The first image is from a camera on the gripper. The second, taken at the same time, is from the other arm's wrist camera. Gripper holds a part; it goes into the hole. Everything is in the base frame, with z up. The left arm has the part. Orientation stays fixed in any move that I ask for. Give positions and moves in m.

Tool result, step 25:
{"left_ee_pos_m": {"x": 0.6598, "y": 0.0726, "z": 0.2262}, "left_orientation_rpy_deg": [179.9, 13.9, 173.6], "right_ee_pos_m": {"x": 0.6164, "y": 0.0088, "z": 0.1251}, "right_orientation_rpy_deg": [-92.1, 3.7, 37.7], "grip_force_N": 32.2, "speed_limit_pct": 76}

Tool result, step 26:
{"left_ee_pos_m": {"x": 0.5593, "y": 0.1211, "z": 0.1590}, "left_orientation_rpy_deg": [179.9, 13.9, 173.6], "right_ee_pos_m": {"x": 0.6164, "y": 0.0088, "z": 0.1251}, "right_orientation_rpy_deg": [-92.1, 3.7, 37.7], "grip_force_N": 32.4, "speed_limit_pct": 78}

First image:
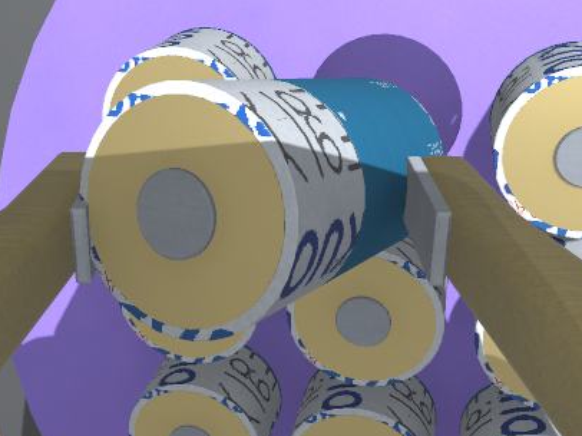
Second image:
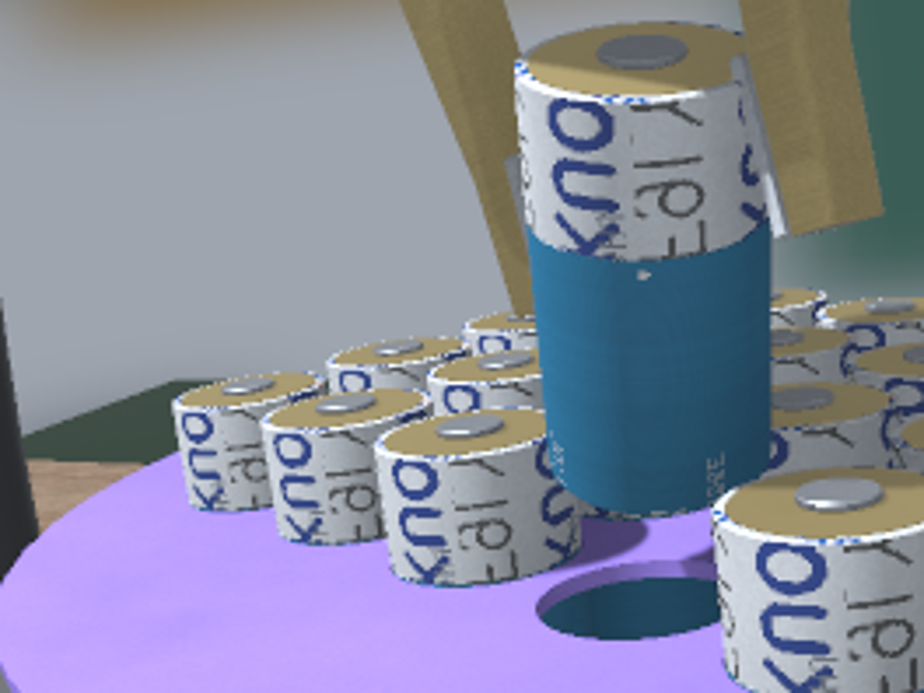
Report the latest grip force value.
32.4 N
